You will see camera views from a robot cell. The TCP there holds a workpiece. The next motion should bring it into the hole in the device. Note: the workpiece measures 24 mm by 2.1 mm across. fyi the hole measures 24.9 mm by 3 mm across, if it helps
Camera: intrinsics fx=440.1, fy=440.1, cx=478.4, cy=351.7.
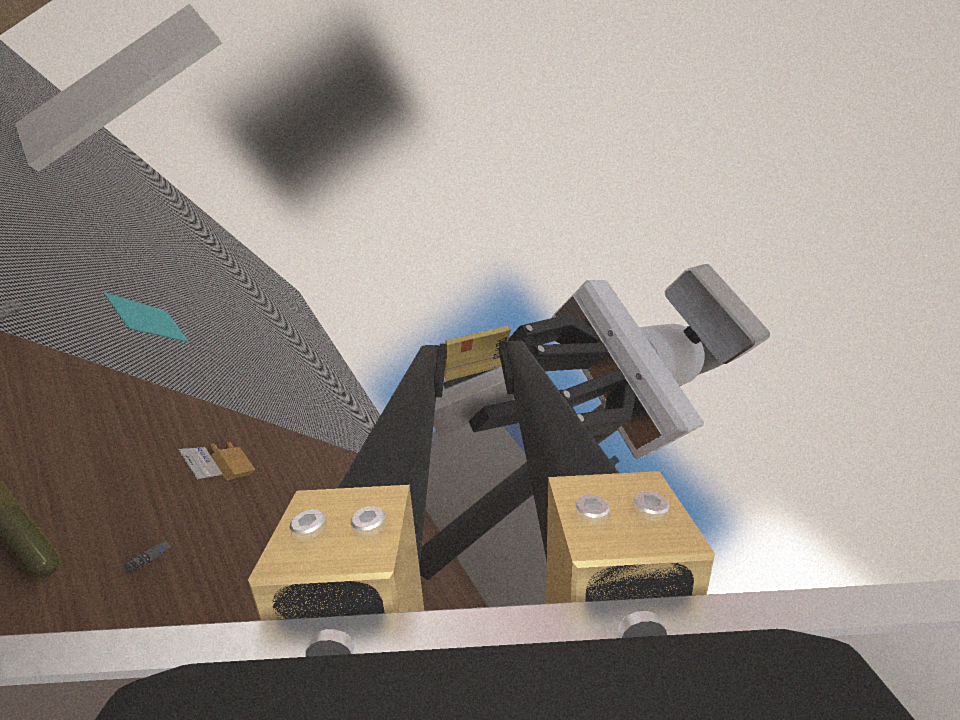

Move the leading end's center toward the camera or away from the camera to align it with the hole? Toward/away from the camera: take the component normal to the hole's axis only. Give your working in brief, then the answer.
Leading end at (472, 371), hole at (469, 374)
Gap along the axis ≈ 9.9 mm
Pushed straight in, it lands at (472, 380)
Its miss has a component of 6.0 px toward the camera
Scale that way ≈ 2.09 px/mm
Offset = 6.0 / 2.09 = 2.9 mm
So: Away

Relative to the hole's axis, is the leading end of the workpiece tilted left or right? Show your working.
Leading end at (472, 371)
30 mm back along its center line: (478, 337)
If it were straight, that would be at (474, 339)
The difference has a component of 4.1 px right
At about 2.78 px/mm, that's 4.1 / 2.78 = 1.5 mm
Its back end leans asin(1.5 / 30) = 3° that way, so its leading end points left
So: Left

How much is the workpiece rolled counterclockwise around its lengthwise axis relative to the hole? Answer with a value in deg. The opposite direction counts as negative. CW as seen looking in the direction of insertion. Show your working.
Across its leading end, its midline runs from (445, 379) to (499, 365)
Matched to the hole, that would run from (446, 382) to (498, 362)
So it's rolled about 7° clockwise
So: -7

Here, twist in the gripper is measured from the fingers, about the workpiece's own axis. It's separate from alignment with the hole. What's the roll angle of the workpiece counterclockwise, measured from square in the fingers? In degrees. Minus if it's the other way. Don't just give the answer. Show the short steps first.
Across its leading end, its midline runs from (445, 379) to (499, 365)
Square in the fingers, that would run from (444, 372) to (501, 371)
So it's rolled about 15° counterclockwise
So: +15

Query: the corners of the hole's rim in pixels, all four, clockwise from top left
(442, 382), (493, 361), (496, 367), (445, 388)

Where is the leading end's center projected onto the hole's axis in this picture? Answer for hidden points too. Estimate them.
(470, 365)
